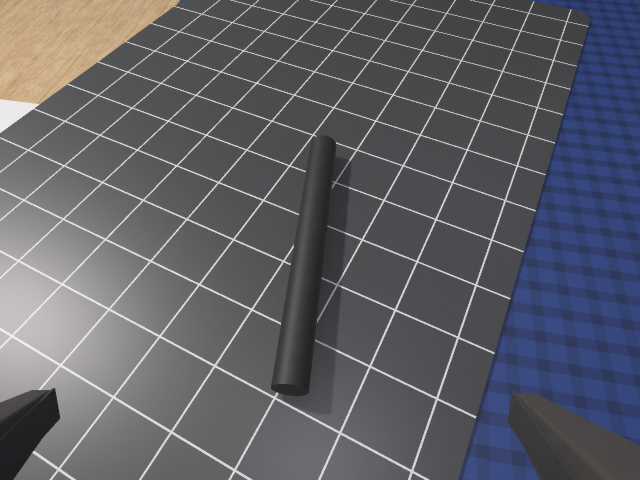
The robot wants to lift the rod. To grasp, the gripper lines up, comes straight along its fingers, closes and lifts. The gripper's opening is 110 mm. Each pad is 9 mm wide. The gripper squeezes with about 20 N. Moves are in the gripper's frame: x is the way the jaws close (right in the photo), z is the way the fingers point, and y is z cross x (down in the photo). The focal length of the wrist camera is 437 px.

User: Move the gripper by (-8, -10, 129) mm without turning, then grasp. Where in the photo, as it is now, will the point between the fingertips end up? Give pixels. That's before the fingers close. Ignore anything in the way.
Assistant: (289, 235)

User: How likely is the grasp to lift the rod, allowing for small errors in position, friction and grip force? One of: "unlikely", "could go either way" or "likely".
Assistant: likely

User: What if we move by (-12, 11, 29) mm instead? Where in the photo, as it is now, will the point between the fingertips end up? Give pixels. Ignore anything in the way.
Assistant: (255, 377)

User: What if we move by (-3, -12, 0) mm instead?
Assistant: (270, 362)

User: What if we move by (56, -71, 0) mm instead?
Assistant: (552, 99)

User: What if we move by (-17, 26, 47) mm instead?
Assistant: (248, 385)
